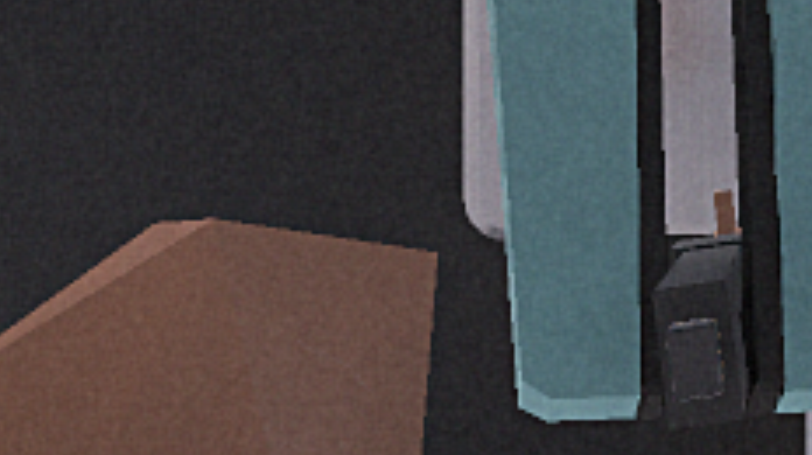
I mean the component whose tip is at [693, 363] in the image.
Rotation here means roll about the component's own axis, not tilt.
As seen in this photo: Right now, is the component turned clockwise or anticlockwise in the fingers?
anticlockwise
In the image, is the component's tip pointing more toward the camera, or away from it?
toward
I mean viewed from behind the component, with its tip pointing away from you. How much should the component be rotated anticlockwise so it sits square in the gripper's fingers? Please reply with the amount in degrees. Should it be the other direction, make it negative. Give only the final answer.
7
